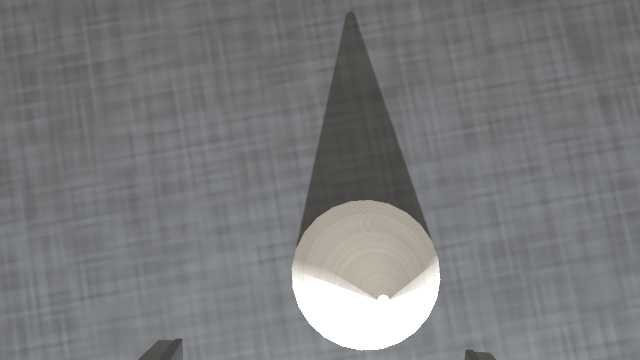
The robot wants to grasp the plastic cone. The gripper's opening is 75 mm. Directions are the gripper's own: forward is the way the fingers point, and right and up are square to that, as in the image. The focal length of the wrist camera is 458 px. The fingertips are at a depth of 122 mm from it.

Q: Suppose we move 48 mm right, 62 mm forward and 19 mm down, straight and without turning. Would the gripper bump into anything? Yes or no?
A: Yes

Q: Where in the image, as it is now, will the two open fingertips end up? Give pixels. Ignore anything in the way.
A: (349, 315) and (534, 322)

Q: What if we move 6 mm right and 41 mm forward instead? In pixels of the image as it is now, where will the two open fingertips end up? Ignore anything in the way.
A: (236, 287) and (447, 295)

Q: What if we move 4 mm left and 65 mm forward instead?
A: (223, 262) and (407, 269)

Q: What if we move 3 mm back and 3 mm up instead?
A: (179, 345) and (469, 356)
